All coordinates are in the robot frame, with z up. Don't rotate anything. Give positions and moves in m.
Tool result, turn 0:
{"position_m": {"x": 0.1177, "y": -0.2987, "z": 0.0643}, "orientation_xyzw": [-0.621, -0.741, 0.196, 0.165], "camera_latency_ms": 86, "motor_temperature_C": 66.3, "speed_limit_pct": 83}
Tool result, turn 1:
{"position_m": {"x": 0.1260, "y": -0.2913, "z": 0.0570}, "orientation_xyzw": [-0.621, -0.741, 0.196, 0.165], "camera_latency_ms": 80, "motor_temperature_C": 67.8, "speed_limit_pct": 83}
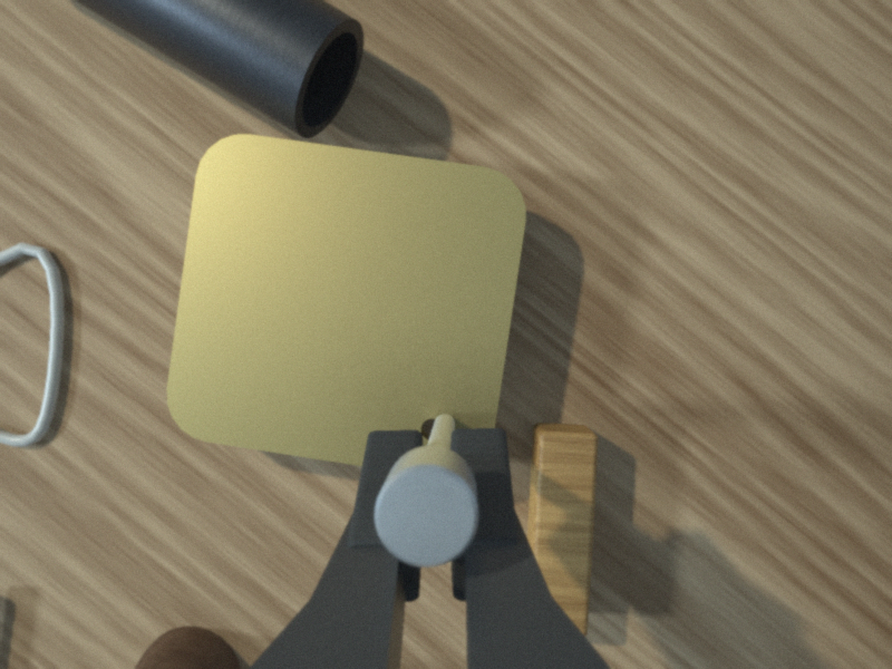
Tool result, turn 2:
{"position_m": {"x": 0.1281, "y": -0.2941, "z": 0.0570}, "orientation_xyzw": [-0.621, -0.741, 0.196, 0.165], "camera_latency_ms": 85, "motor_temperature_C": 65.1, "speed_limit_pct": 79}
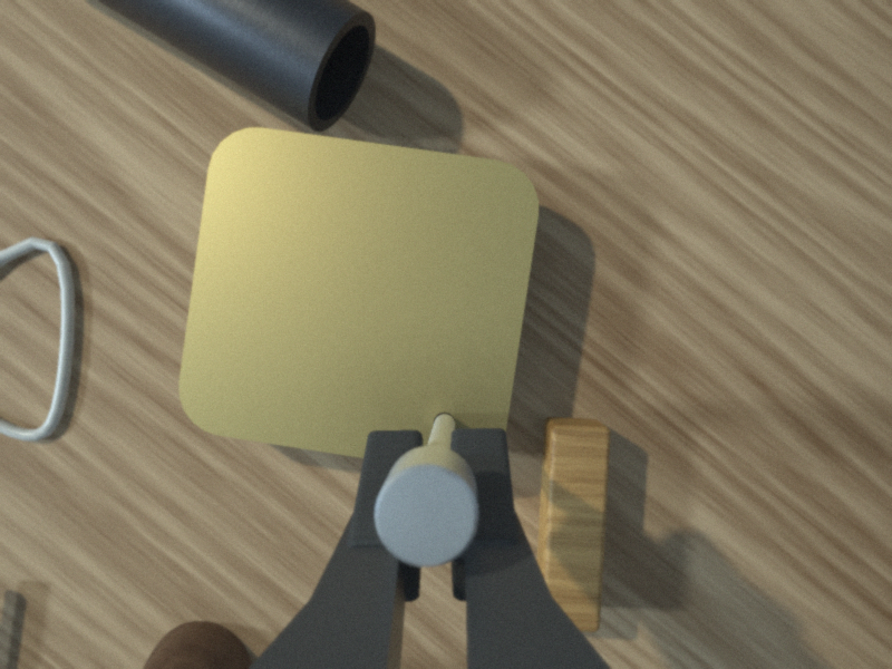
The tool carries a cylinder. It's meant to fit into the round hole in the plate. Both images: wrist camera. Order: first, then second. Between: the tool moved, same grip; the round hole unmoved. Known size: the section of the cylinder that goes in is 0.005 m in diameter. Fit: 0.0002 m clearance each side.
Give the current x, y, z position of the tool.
{"x": 0.1281, "y": -0.2941, "z": 0.0570}

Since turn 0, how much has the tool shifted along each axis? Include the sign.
{"x": 0.0104, "y": 0.0046, "z": -0.0073}
